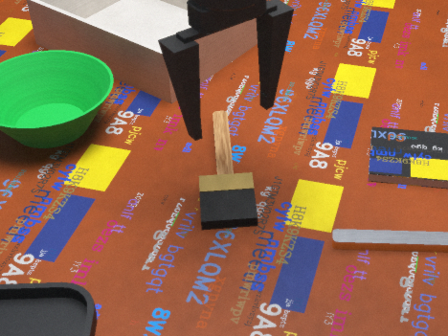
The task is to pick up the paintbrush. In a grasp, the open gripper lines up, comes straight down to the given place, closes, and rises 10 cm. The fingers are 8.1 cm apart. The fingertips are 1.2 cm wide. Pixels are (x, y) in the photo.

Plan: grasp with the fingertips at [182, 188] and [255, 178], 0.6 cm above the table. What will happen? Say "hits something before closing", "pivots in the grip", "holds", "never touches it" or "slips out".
holds
